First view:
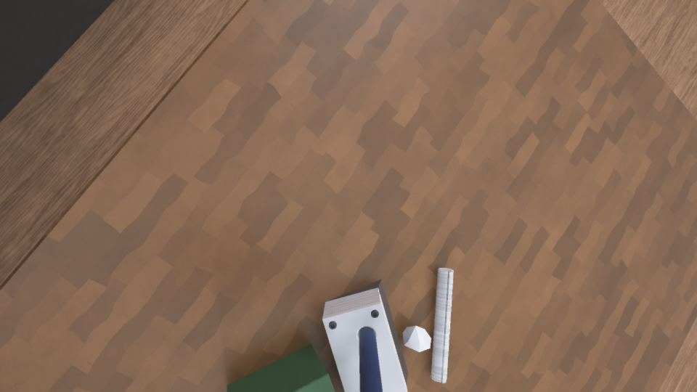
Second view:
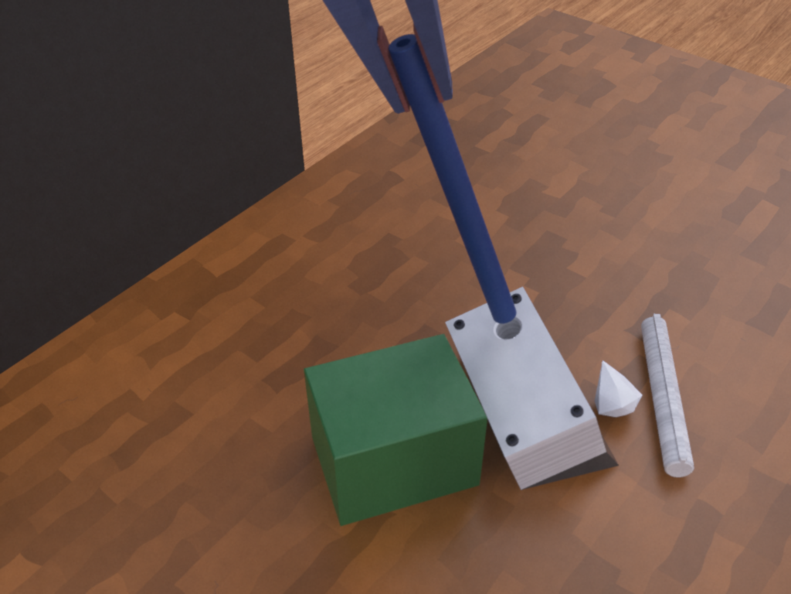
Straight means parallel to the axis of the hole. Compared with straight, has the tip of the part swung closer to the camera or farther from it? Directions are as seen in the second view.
closer

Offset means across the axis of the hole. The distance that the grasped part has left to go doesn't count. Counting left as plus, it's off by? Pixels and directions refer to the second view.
-1 mm

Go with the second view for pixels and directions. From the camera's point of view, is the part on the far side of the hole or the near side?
The far side

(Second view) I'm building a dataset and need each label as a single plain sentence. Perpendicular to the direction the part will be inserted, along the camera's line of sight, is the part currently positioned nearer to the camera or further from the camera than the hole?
It is positioned further from the camera.
